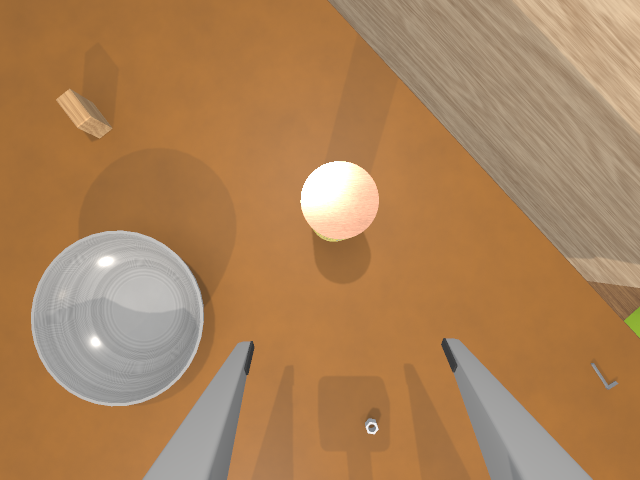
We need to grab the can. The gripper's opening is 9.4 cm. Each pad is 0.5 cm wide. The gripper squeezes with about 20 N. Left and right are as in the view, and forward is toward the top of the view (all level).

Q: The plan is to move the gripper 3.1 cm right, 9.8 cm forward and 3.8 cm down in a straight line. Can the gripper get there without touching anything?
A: Yes
